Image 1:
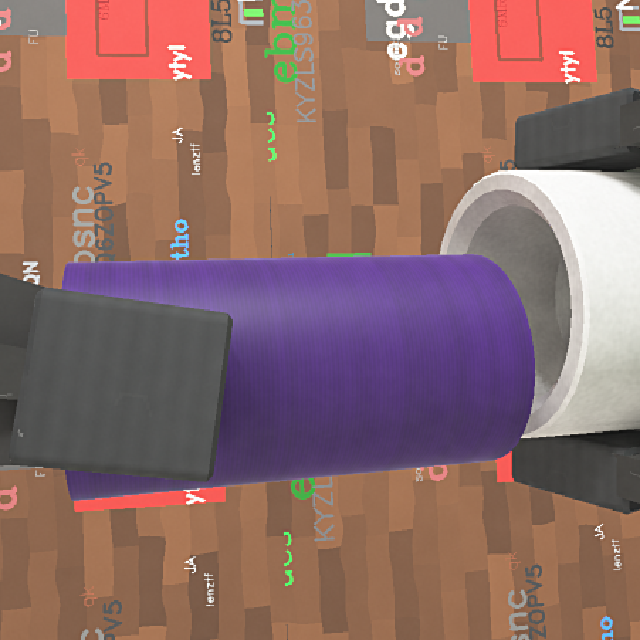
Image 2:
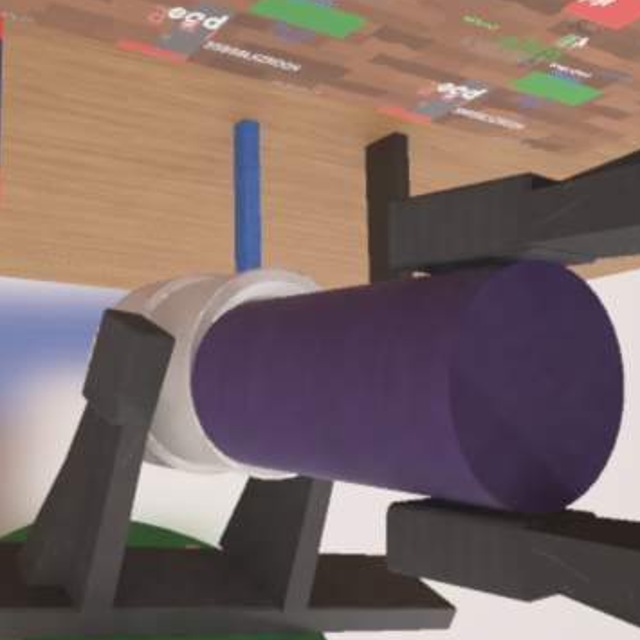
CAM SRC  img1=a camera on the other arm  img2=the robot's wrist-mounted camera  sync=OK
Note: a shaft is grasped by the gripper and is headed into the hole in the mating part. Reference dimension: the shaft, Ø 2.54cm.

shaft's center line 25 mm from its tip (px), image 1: [276, 367]
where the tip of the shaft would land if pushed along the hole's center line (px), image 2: [245, 383]
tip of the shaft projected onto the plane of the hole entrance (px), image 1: [507, 354]
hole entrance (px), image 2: [279, 372]
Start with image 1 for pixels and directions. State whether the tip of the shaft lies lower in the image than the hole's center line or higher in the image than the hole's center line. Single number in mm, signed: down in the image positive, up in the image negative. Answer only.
6.4
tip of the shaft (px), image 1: [472, 356]
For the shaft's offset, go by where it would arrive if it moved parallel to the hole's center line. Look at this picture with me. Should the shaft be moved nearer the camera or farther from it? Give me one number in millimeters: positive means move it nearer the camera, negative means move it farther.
-2.0 mm
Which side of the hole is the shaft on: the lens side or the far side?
the lens side
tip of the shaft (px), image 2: [263, 383]
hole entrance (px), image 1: [495, 304]
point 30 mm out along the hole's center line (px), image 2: [419, 371]
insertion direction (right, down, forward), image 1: [0.98, -0.03, 0.22]
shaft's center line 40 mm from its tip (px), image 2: [478, 385]
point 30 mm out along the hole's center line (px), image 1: [269, 313]
